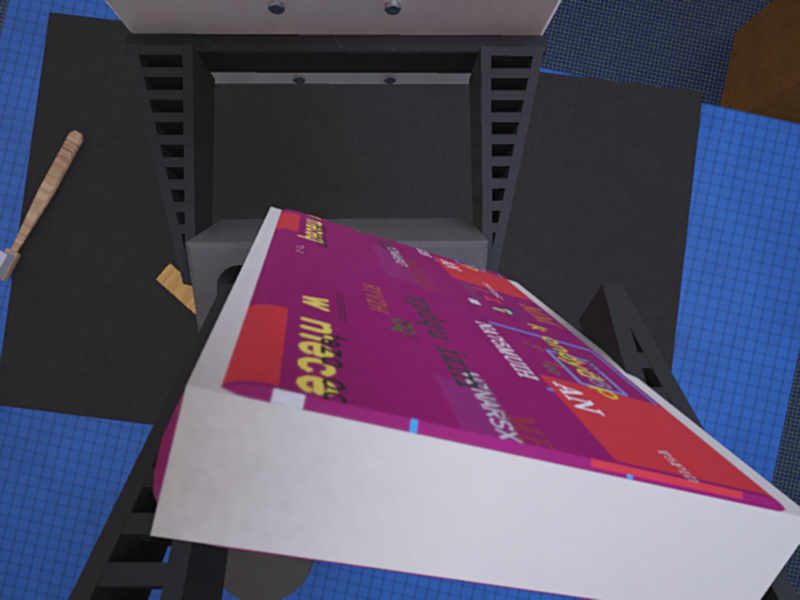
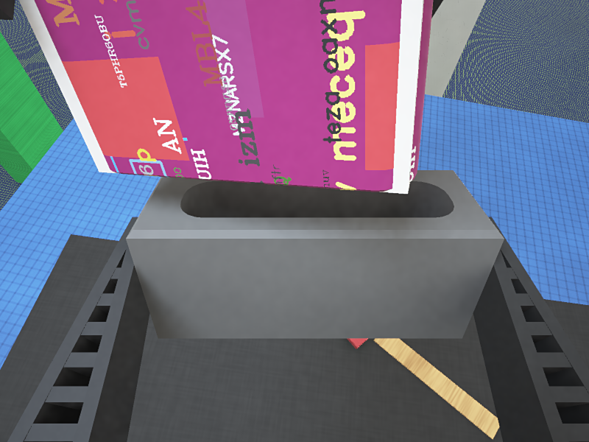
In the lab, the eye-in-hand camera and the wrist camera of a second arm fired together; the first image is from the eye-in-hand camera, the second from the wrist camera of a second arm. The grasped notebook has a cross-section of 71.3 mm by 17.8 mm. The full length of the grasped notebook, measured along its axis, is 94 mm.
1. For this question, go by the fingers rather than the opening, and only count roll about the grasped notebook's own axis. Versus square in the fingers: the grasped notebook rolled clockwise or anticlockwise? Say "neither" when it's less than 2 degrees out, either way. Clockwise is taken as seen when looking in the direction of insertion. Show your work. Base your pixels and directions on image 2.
Across its leading end, its midline runs from [122, 156] to [415, 172]
Square in the fingers, that would run from [96, 179] to [409, 146]
So it's rolled about 19° clockwise
=> Clockwise

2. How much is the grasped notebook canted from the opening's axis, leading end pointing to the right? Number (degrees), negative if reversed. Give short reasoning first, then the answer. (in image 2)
Leading end at [248, 163]
30 mm back along its center line: [217, 8]
If it were straight, that would be at [237, 7]
The difference has a component of 20.3 px to the left
At about 5.73 px/mm, that's 20.3 / 5.73 = 3.5 mm
Its back end leans asin(3.5 / 30) = 7° that way, so its leading end points to the right
=> +7

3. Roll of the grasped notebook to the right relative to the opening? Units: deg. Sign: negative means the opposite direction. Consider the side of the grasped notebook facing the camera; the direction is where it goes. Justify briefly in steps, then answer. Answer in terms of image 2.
Across its leading end, its midline runs from [122, 156] to [415, 172]
Matched to the opening, that would run from [96, 180] to [409, 145]
So it's rolled about 19° to the left
=> -19

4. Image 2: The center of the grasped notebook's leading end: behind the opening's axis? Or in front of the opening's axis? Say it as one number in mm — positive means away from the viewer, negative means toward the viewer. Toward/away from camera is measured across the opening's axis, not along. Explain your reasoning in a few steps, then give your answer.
Image 2: leading end at [248, 163], opening at [316, 198]
Image 1: leading end at [390, 273], opening at [336, 293]
Let g be the gap along the axis, d the offset away from image 2's camera, and s the offset to the right in image 2
s ≈ -16.4 mm
In image 2 it looks 7.0 mm out along the axis: 0.85 g + 0.52 d + 0.05 s = 7.0
In image 1 it looks -8.7 mm out along the axis: 0.33 g + 0.91 d + 0.25 s = -8.7
Solving: g = 15.8 mm, d = -10.8 mm
=> -10.8
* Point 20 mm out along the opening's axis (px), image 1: [330, 317]
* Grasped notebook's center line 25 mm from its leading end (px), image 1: [405, 304]
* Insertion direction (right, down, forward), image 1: [-0.03, -0.35, 0.94]
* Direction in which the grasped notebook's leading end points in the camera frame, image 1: [-0.15, -0.34, 0.93]
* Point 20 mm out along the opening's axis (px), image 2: [319, 126]
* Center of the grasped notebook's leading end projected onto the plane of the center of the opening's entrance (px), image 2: [252, 221]
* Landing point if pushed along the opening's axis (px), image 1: [389, 258]
